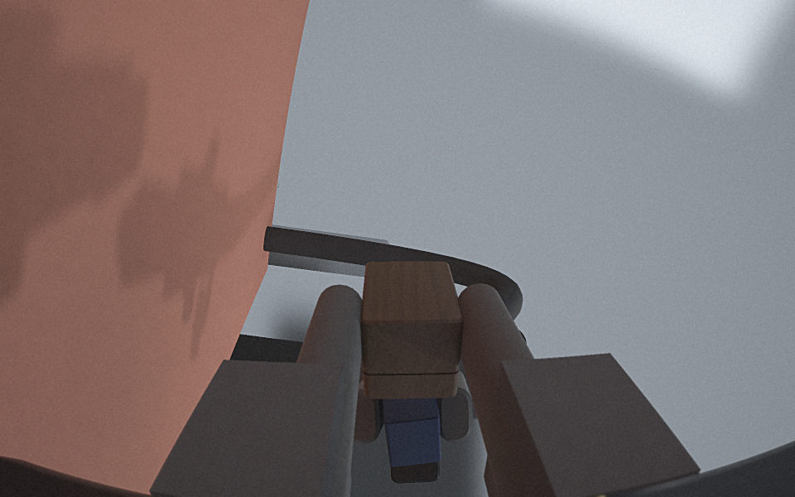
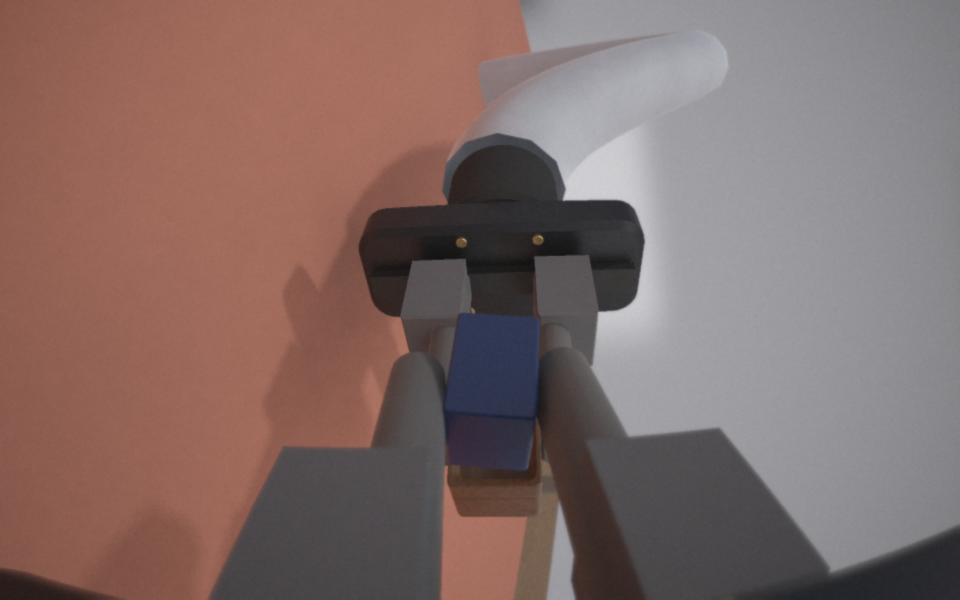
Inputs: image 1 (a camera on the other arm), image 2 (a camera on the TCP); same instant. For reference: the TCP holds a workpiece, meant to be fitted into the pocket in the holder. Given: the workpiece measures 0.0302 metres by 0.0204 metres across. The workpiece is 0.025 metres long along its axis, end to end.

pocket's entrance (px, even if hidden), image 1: (408, 361)
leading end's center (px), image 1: (408, 394)
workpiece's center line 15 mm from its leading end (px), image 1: (410, 422)
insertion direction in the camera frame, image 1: [0.00, -0.91, -0.40]
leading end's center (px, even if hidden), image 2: (492, 419)
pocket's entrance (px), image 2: (495, 431)
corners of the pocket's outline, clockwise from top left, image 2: (463, 389), (528, 388), (530, 476), (458, 476)
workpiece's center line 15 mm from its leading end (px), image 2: (493, 386)
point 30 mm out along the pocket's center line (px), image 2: (488, 378)
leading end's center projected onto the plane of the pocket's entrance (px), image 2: (497, 457)
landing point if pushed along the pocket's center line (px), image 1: (409, 344)
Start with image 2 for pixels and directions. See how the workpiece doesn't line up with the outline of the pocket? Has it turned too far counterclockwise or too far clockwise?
clockwise
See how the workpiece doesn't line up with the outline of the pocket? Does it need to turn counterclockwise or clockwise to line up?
counterclockwise
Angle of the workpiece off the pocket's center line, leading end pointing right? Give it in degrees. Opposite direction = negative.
-5
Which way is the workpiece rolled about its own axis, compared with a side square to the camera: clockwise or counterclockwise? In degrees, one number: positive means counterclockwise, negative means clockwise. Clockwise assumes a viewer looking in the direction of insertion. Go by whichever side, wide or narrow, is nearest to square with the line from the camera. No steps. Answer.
-3
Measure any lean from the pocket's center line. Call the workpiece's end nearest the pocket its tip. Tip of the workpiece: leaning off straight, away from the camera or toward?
Toward
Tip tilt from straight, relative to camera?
2° toward the camera.
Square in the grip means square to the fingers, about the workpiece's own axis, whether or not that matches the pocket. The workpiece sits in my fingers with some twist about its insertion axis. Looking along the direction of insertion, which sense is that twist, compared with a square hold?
Clockwise
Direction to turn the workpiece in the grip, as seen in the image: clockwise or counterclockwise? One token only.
counterclockwise
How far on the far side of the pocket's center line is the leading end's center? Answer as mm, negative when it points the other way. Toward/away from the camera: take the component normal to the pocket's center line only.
-9.4
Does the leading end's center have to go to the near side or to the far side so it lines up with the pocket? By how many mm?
far side, 9.4 mm
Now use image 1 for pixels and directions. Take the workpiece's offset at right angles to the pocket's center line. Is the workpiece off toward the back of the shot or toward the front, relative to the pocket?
Toward the back
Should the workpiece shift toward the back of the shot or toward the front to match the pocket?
Toward the front
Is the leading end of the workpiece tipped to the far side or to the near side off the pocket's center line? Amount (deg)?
far side, 2 degrees
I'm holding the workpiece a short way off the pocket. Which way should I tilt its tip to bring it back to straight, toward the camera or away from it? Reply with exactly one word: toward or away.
toward
